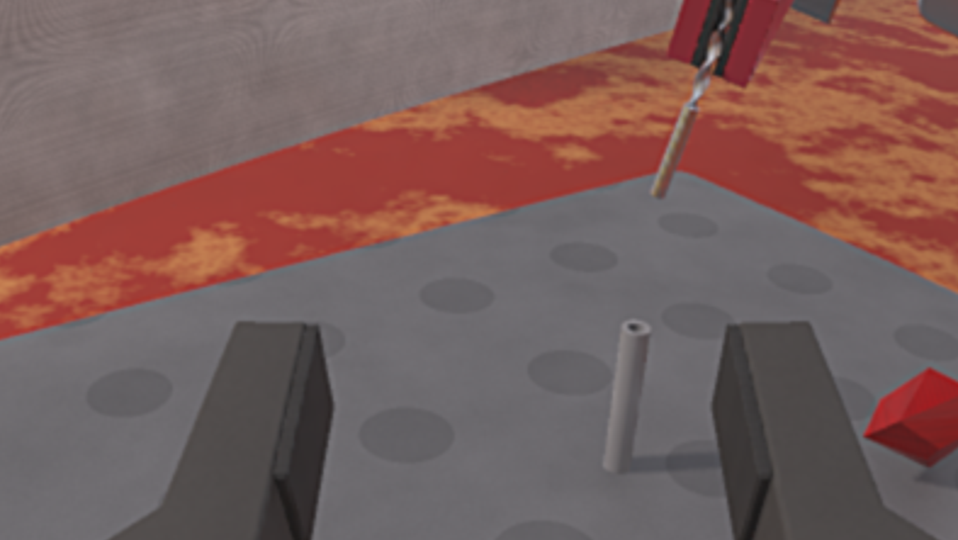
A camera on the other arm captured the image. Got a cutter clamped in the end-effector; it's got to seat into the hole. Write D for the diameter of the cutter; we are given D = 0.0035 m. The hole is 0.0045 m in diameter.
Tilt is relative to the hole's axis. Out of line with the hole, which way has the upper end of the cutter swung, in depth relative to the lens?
Toward the lens

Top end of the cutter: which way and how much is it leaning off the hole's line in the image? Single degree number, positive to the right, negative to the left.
13°

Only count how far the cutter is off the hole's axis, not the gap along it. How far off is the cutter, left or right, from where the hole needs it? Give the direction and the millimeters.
1.0 mm right
